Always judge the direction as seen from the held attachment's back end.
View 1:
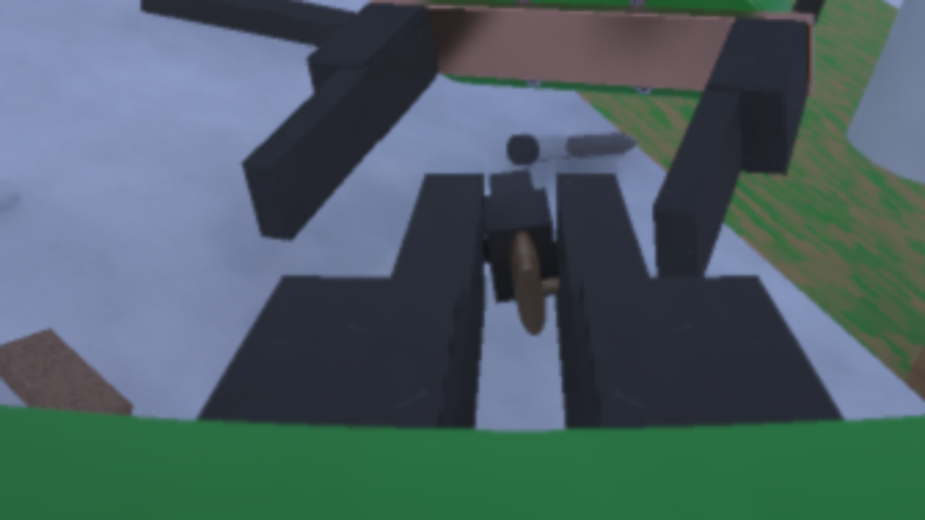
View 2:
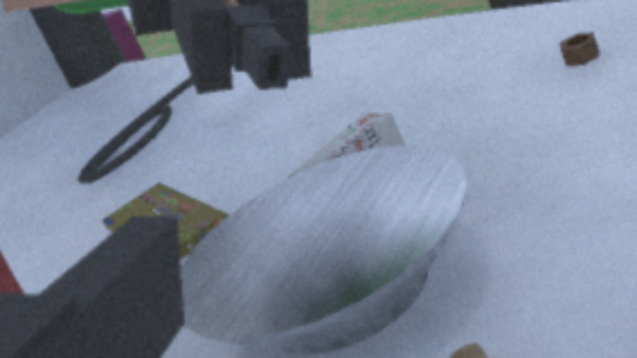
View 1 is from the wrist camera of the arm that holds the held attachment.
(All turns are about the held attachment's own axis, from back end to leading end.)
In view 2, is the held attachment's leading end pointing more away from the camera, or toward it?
toward
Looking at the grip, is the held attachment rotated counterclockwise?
yes
